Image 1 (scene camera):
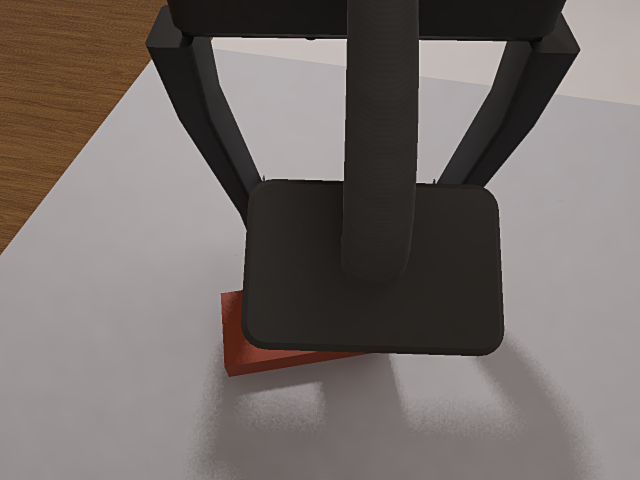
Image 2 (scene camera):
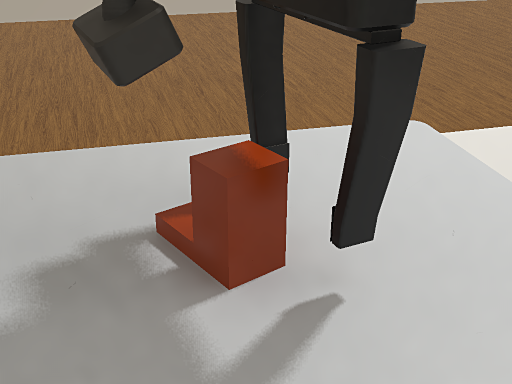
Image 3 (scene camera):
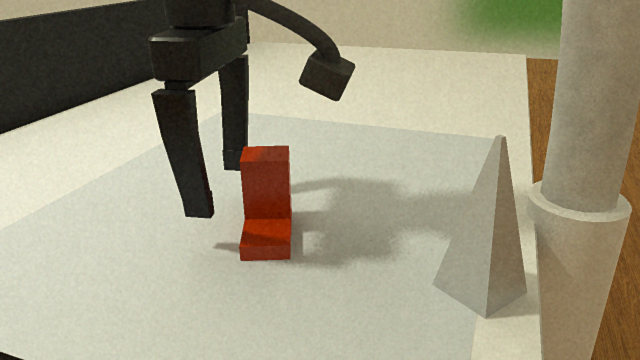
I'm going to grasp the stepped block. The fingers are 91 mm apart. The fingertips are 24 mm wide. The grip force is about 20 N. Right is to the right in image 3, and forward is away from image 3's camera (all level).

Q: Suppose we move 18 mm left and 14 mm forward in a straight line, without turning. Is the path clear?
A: Yes
